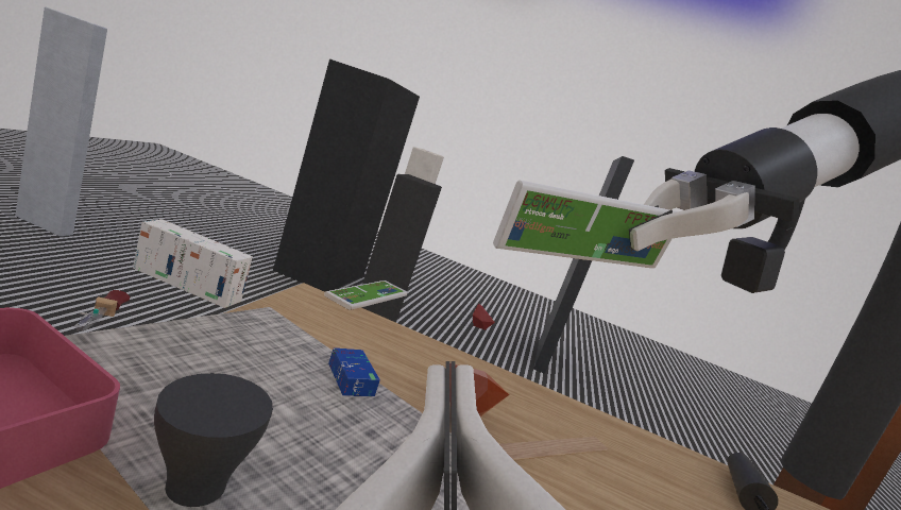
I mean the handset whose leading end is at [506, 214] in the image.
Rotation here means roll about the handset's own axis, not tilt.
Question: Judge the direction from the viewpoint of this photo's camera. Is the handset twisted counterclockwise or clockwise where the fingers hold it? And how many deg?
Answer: clockwise, 12°
